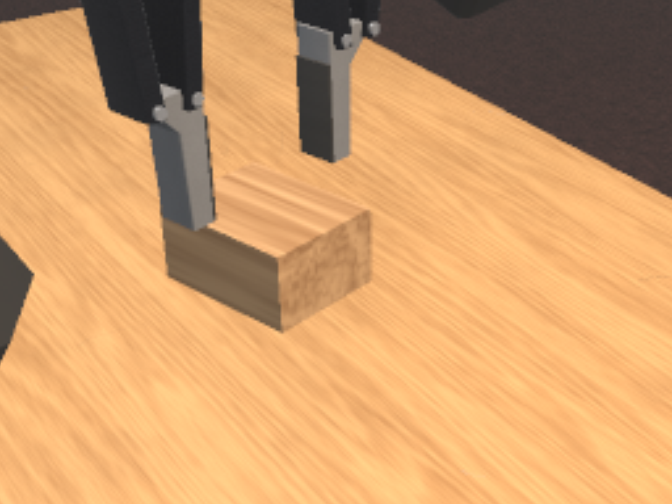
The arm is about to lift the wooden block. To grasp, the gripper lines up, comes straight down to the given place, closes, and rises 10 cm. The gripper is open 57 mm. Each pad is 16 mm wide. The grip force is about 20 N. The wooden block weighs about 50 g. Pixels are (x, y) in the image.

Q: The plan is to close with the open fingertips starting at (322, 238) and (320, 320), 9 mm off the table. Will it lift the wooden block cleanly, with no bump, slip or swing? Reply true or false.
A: false
